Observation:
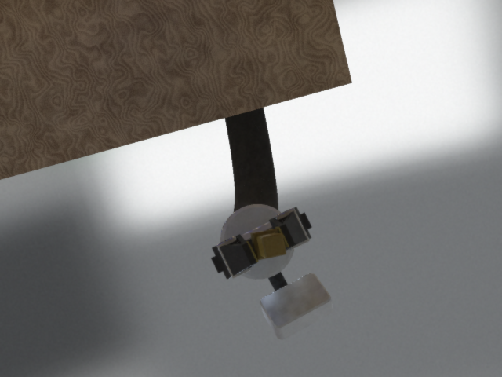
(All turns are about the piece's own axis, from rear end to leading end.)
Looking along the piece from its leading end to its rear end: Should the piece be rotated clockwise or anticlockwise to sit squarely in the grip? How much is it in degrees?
Anticlockwise, 14°

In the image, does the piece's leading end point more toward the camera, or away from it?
Toward
